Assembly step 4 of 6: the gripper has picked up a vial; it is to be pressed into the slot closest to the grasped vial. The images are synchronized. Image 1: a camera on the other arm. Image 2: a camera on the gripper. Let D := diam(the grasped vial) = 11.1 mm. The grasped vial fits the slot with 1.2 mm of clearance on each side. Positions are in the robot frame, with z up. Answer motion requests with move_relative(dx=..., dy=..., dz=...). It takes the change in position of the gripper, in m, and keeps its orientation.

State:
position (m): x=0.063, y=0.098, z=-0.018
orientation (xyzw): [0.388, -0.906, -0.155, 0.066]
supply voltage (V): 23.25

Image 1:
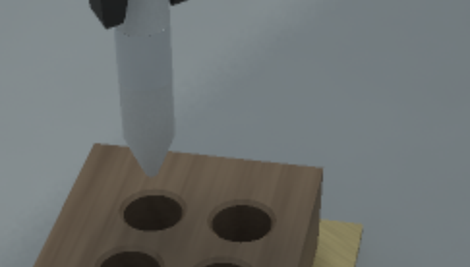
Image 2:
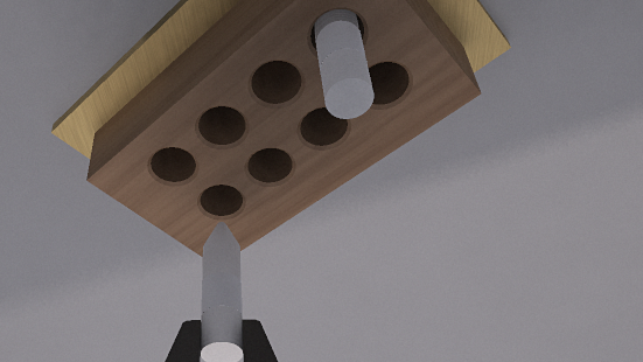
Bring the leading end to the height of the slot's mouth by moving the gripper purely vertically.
move_relative(dx=0.000, dy=0.000, dz=-0.010)

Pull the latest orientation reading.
[0.388, -0.906, -0.155, 0.066]
